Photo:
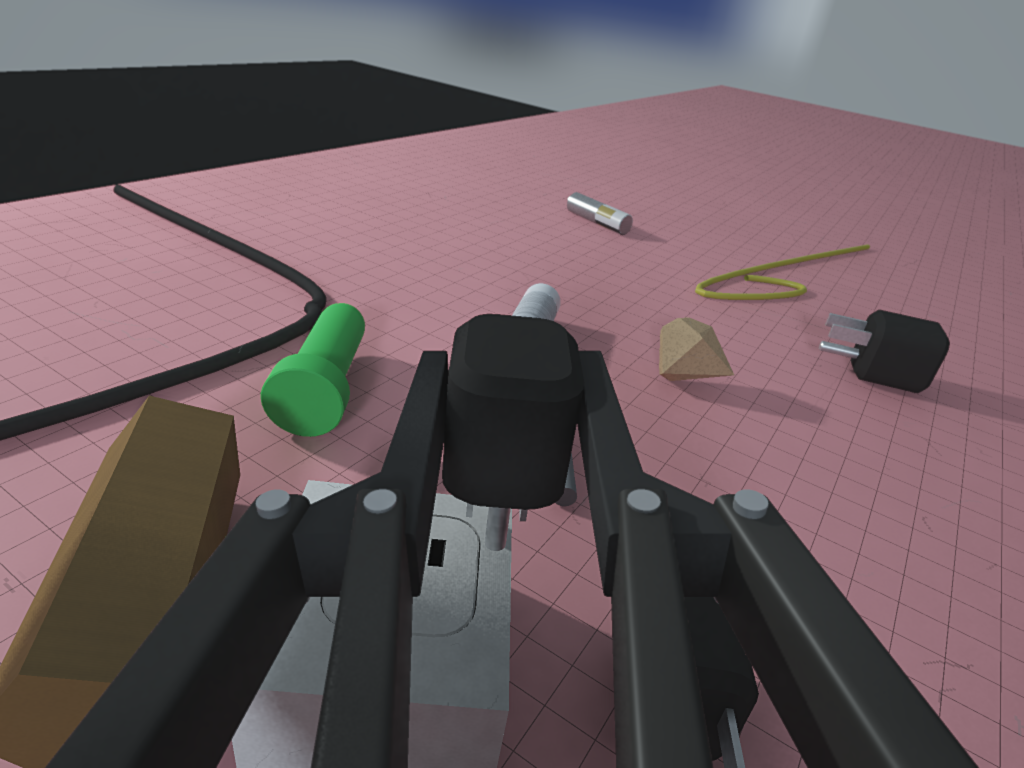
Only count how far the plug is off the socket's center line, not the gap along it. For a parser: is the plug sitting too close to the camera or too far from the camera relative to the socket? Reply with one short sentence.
It is too far from the camera.

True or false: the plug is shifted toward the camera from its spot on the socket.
False

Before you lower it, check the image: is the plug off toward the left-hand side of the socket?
No

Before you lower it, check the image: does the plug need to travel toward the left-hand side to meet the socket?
Yes
